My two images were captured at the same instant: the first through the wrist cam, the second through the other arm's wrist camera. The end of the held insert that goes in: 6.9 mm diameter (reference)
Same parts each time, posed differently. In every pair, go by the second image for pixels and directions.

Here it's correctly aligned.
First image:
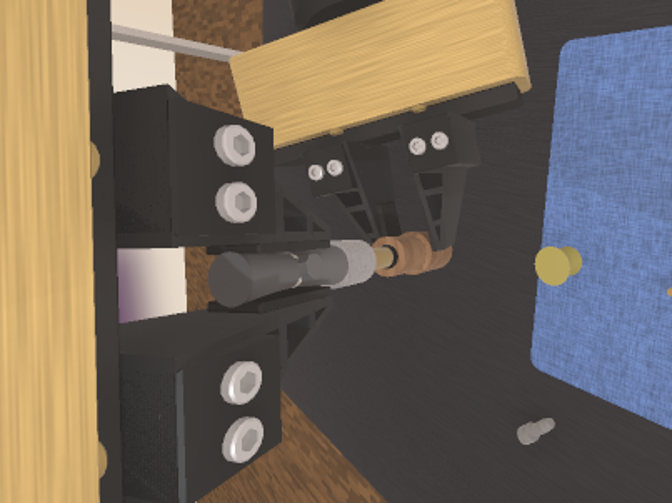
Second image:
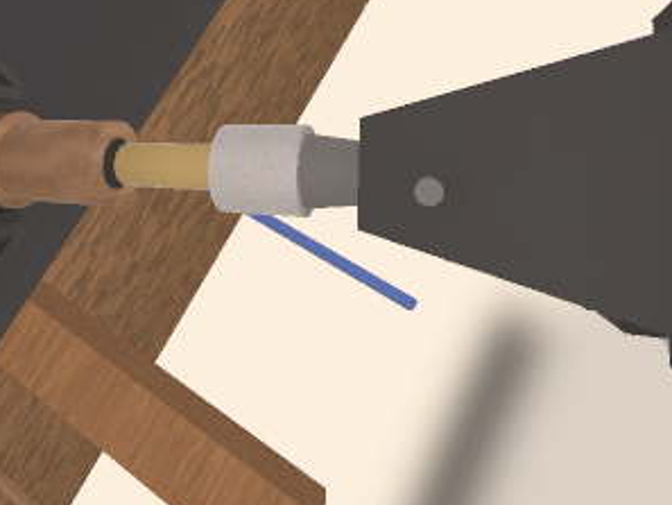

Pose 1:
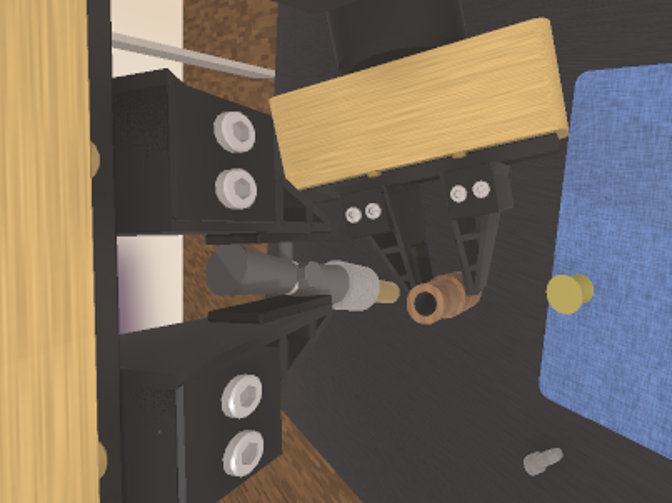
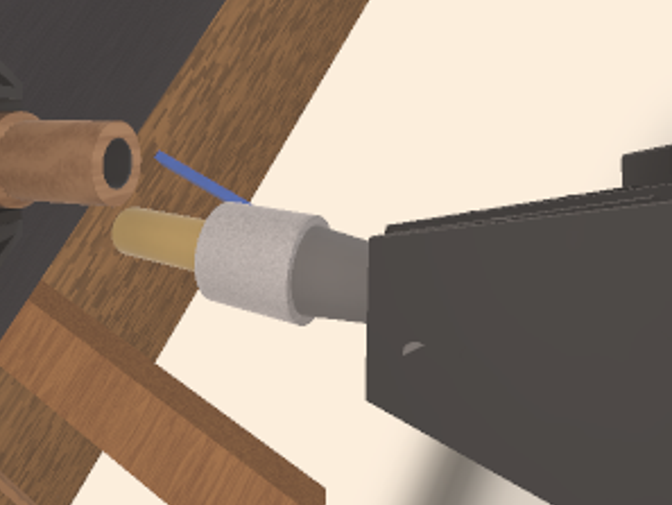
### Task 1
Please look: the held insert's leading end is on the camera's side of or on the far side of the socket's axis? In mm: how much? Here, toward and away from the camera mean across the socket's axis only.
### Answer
Camera's side, 3.8 mm
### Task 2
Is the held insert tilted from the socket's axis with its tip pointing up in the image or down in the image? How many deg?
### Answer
Up, 4°
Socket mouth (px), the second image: [118, 163]
